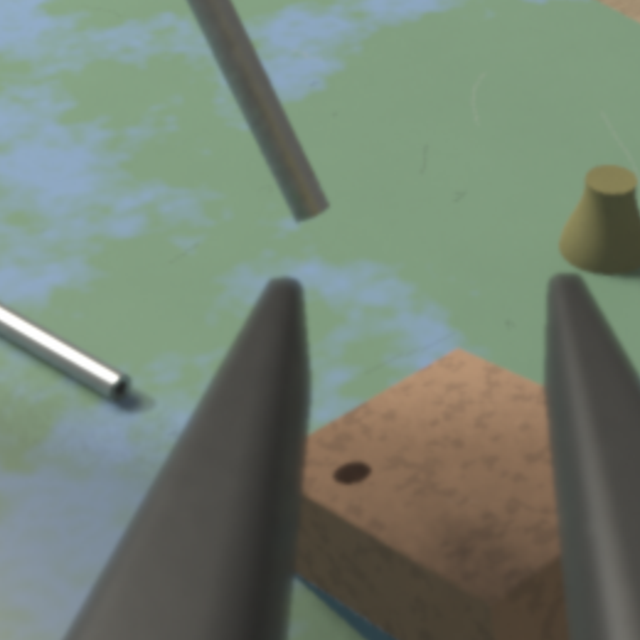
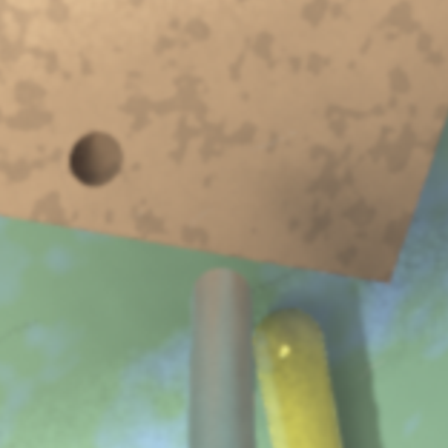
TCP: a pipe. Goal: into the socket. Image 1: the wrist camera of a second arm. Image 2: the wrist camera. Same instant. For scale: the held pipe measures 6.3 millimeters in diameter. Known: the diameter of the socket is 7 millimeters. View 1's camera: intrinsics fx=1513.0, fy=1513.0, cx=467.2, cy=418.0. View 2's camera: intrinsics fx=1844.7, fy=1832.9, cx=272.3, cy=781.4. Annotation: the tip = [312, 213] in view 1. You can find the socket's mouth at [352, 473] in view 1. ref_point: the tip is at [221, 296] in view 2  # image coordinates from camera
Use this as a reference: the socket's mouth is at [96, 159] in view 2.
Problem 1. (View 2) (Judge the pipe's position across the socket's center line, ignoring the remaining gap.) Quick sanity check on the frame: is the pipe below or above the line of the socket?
Above
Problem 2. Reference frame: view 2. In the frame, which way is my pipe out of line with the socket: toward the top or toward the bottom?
top
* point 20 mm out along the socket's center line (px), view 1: [332, 378]
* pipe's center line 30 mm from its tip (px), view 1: [229, 41]
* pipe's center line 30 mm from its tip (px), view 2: [222, 440]
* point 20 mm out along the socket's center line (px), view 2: [140, 219]
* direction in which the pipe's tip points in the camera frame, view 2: [-0.02, -0.64, 0.76]
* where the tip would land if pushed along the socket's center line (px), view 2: [95, 134]
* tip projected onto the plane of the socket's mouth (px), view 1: [362, 463]
